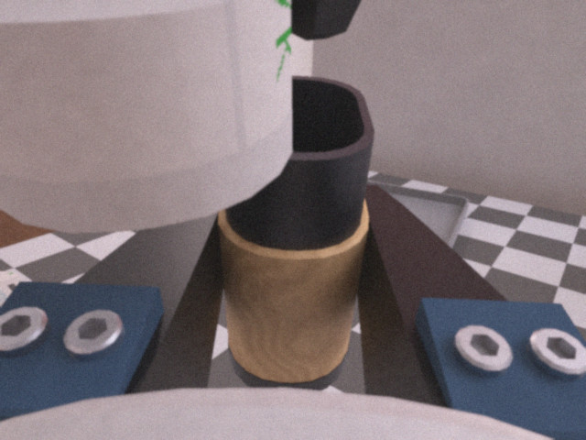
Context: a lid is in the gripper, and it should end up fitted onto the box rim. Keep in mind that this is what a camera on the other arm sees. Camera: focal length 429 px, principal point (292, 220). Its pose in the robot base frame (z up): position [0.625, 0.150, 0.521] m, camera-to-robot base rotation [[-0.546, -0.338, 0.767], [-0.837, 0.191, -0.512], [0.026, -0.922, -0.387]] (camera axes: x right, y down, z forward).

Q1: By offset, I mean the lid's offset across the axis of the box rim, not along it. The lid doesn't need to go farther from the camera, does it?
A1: Yes, it does.
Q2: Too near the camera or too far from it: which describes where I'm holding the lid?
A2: Too near the camera.
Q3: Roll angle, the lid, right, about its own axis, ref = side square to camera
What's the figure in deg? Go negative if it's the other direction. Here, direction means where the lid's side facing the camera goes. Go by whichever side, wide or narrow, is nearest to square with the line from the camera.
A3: -8.5
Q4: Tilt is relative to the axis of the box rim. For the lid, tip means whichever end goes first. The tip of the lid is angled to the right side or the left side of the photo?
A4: It is angled to the right side.
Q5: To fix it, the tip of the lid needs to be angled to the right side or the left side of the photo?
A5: It needs to be angled to the left side.
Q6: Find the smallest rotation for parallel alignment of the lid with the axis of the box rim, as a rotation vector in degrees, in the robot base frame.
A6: [4, 1, 1]
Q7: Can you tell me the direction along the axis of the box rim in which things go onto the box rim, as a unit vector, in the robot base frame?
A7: [0.20, -0.12, -0.97]
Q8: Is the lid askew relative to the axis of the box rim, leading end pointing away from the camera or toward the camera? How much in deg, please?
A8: away, 2.7 deg
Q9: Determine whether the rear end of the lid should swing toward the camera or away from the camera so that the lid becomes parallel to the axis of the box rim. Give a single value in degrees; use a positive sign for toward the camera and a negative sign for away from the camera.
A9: -2.7
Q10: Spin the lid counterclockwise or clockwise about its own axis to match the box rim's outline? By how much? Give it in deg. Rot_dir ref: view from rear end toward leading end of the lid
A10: clockwise, 12.3 deg
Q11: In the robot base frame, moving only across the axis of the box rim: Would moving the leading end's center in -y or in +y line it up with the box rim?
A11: -y
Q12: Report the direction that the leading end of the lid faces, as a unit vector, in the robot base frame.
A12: [0.22, -0.18, -0.96]
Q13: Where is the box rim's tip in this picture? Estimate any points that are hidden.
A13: (297, 109)
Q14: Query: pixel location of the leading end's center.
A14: (154, 117)
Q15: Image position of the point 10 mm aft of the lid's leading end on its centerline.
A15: (134, 29)
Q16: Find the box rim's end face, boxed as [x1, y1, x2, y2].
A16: [219, 75, 374, 159]
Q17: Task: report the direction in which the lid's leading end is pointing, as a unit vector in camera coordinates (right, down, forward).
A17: [0.01, 0.78, 0.63]
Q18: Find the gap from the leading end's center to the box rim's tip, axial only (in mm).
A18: 8.9 mm
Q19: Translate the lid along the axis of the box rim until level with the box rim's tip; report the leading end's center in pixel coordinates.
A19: (165, 180)
